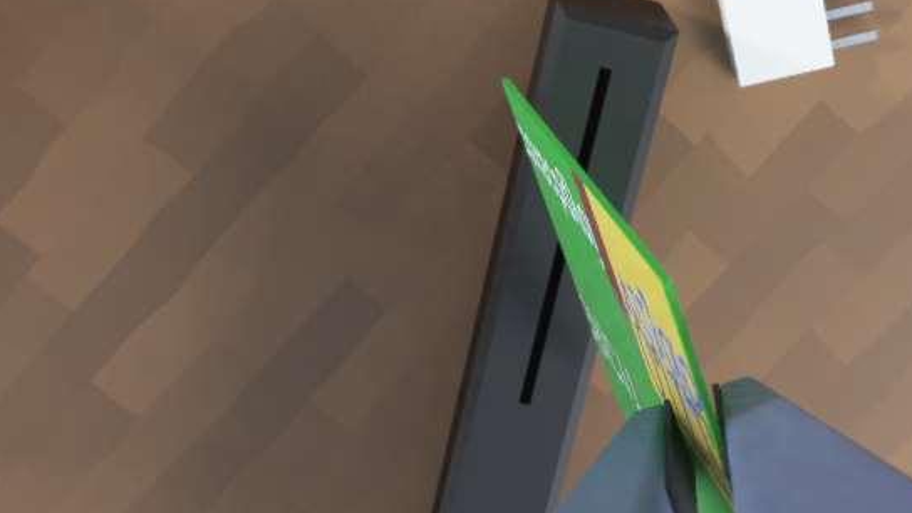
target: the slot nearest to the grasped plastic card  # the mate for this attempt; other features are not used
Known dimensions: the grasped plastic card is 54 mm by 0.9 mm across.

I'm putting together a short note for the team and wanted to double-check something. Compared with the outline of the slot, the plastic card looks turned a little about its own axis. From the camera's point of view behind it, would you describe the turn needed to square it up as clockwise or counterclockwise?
Clockwise
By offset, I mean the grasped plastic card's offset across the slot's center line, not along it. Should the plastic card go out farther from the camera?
Yes
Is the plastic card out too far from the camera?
No
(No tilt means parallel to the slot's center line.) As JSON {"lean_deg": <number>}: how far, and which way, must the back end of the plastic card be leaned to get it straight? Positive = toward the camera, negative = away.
{"lean_deg": 2.4}
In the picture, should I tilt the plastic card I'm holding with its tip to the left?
No
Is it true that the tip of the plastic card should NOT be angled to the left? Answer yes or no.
yes
